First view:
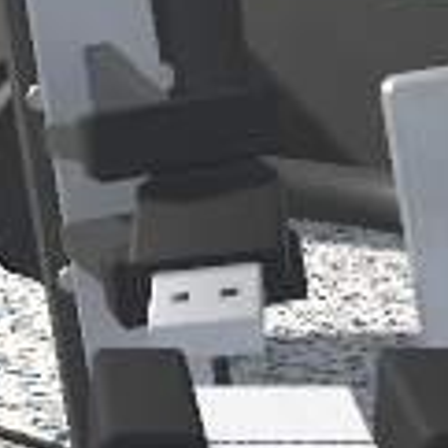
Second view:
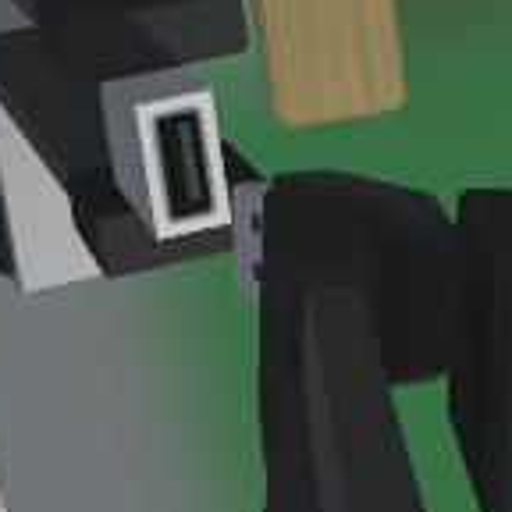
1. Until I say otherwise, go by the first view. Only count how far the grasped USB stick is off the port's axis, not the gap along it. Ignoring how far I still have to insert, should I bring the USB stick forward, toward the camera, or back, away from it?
I should bring it back.
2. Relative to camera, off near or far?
Near
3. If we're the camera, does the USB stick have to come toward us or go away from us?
away from us
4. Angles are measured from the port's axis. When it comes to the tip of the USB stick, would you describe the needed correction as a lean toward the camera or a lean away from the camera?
Toward
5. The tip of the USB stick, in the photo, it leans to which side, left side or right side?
left
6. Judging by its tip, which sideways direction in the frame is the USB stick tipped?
Left
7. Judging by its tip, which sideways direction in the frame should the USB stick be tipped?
Right
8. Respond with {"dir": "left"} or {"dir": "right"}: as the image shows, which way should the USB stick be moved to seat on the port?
{"dir": "right"}
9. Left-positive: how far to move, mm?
-2.4 mm
